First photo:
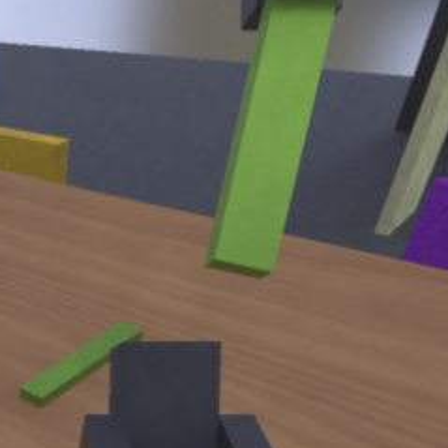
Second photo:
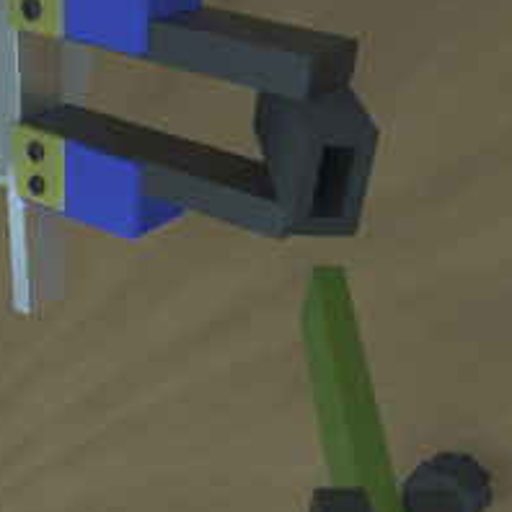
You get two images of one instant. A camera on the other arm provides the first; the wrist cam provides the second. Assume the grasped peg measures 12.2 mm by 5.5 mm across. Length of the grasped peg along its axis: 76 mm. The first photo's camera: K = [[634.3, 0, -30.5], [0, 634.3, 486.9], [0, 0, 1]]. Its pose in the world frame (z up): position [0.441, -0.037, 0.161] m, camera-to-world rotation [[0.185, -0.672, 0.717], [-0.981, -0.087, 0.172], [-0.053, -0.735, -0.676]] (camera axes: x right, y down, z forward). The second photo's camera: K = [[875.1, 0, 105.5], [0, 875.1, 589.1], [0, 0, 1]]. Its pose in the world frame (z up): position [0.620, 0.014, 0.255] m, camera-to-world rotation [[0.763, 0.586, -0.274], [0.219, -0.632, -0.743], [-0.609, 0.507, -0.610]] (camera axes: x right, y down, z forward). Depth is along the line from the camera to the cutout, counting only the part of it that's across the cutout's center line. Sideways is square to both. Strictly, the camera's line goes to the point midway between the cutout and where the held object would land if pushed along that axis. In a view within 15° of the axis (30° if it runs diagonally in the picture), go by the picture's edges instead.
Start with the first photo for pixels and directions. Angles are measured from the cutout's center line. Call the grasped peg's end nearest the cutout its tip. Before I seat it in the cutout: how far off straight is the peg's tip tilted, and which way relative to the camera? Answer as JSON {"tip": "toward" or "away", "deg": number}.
{"tip": "toward", "deg": 5}

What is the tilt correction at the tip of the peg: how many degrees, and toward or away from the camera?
5° away from the camera

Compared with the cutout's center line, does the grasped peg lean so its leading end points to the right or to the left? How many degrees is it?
11° left

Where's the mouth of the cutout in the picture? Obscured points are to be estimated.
(163, 345)

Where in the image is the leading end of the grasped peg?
(237, 269)

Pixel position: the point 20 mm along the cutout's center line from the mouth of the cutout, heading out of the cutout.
(165, 247)

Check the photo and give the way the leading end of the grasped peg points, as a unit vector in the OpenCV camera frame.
[-0.21, 0.98, 0.06]

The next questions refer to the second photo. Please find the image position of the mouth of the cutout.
(333, 184)

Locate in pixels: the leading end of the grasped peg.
(320, 293)

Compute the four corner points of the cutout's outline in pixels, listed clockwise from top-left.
(323, 147), (357, 148), (342, 218), (310, 218)

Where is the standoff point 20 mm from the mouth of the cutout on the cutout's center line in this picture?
(355, 229)

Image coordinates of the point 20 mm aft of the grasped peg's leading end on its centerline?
(336, 369)

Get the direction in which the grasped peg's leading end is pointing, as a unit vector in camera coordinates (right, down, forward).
[-0.01, -0.84, 0.54]

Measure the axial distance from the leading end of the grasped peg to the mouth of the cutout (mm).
15

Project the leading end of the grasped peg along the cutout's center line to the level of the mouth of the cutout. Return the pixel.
(307, 257)

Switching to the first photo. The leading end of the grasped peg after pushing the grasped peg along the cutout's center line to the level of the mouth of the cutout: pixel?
(235, 344)
